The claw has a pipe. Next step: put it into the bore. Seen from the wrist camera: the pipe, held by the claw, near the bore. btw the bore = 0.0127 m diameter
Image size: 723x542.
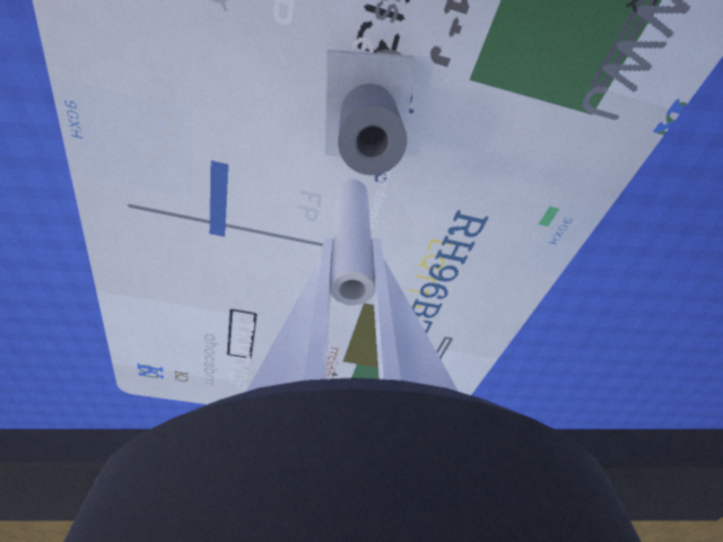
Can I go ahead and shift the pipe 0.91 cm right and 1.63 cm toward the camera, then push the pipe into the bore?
Yes. It's already straight, so go ahead.
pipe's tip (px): (352, 193)
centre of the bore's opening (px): (372, 142)
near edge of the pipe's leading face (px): (351, 179)
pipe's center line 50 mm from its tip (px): (352, 269)
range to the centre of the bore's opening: 15.4 cm
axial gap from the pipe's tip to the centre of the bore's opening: 1.06 cm
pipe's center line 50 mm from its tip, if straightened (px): (352, 269)
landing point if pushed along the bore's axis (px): (352, 182)
